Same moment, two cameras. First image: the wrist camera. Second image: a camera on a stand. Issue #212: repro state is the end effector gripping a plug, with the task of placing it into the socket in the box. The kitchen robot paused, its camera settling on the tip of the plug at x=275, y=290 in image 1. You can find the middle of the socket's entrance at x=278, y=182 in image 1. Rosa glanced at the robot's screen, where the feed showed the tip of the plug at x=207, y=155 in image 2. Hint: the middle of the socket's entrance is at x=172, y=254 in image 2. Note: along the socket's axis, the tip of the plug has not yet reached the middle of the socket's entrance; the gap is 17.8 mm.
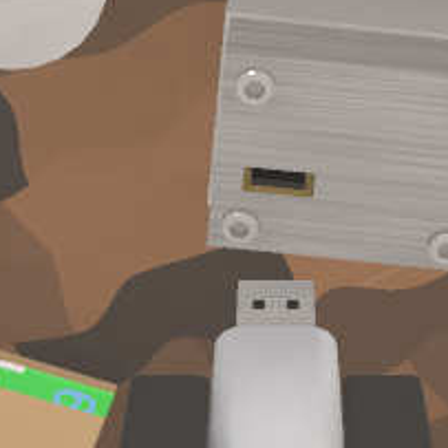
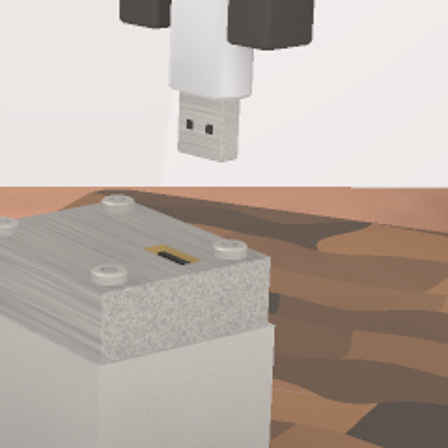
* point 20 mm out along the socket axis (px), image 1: x=275, y=256
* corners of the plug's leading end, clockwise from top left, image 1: x=238, y=279, x=313, y=279, x=313, y=301, x=238, y=301
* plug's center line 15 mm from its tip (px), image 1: x=275, y=362
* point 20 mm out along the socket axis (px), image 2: x=175, y=151
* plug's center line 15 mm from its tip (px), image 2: x=210, y=75
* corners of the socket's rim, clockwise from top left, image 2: x=142, y=248, x=163, y=244, x=202, y=260, x=181, y=265
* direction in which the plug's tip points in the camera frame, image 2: [0.00, 0.93, 0.37]
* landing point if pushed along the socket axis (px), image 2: x=204, y=246
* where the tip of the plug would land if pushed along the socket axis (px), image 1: x=278, y=222

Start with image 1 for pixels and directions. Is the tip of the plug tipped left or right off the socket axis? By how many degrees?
2° left

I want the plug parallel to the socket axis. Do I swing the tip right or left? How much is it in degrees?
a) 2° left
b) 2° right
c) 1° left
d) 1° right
b

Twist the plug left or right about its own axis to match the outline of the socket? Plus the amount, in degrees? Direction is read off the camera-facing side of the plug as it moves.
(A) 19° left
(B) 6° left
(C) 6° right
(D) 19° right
C

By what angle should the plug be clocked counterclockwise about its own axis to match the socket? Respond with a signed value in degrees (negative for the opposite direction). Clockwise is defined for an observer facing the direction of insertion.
-6

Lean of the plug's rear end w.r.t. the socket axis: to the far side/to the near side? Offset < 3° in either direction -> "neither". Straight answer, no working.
neither

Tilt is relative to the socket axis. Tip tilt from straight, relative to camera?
2° toward the camera.

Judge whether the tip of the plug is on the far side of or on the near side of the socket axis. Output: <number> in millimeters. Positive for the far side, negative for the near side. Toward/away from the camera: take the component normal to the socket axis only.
8.2

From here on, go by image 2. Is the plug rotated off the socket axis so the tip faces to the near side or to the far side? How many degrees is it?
2° to the near side

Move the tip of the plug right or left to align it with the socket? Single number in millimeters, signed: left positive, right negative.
6.0
